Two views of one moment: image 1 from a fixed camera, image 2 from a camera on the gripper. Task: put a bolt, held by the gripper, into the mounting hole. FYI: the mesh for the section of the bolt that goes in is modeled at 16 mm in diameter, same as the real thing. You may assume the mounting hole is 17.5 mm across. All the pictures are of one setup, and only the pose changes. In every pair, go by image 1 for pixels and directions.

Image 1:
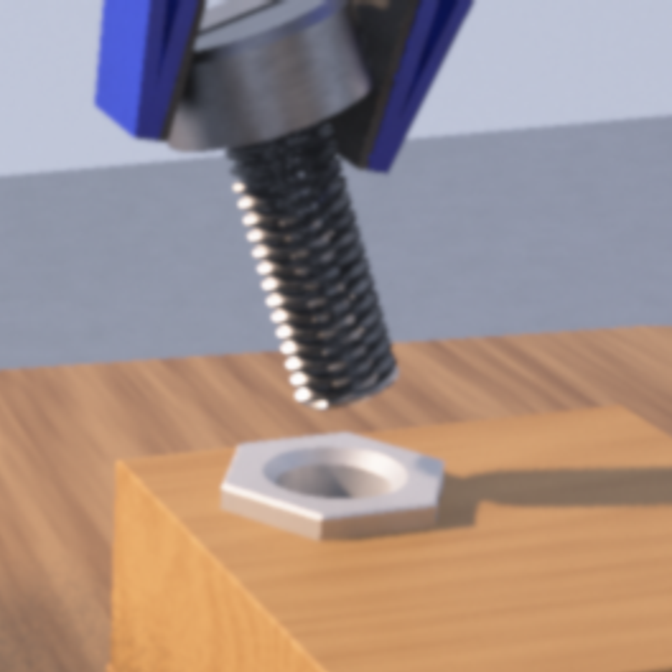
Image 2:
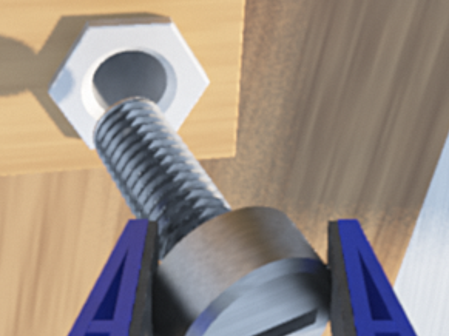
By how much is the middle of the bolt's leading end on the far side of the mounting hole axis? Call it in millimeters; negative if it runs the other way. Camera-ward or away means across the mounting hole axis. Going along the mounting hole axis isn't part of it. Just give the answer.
2.4
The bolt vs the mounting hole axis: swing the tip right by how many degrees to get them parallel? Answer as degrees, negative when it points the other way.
-18
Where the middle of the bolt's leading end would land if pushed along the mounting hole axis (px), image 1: (343, 467)

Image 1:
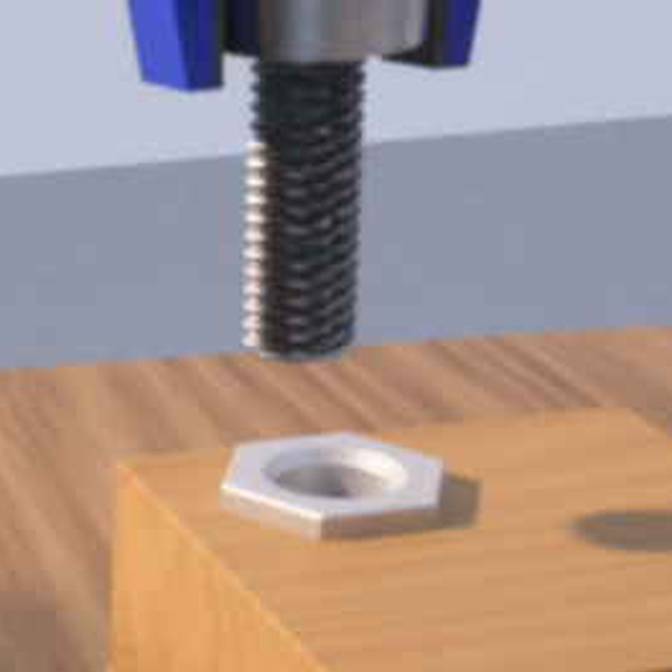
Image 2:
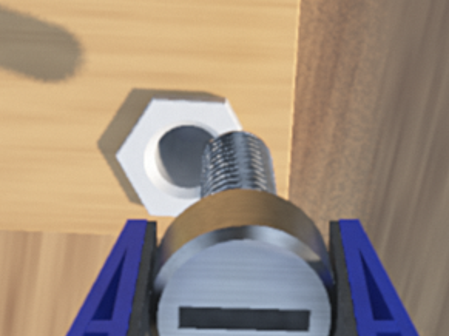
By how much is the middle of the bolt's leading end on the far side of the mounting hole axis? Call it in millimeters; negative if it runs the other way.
-15.6
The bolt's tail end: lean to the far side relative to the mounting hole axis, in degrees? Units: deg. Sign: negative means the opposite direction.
-1
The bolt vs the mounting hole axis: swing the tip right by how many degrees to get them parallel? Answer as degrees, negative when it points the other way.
-1
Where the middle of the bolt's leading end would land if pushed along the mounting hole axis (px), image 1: (289, 509)

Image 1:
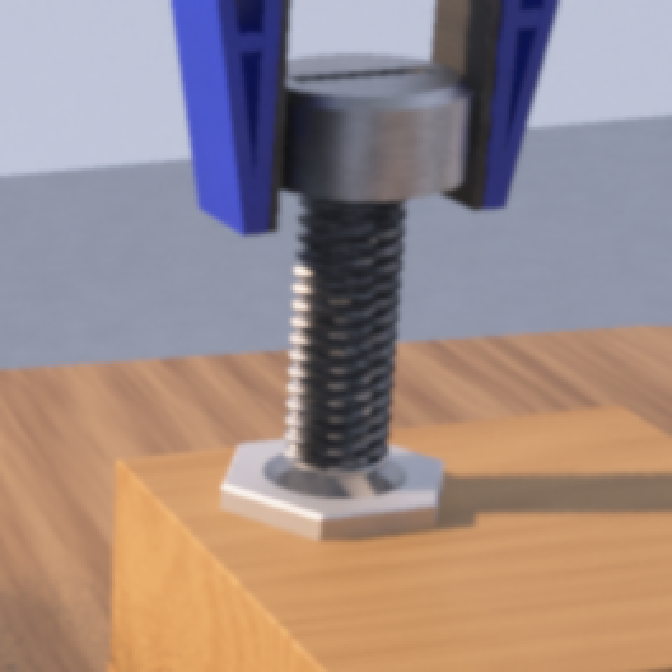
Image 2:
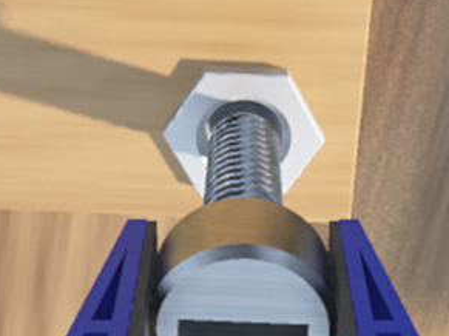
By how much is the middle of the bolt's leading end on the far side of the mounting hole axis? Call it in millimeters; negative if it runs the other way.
0.0
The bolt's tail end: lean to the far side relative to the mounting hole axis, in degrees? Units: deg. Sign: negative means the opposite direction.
0
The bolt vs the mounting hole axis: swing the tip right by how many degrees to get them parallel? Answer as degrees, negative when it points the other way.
0
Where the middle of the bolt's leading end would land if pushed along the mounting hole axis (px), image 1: (334, 472)
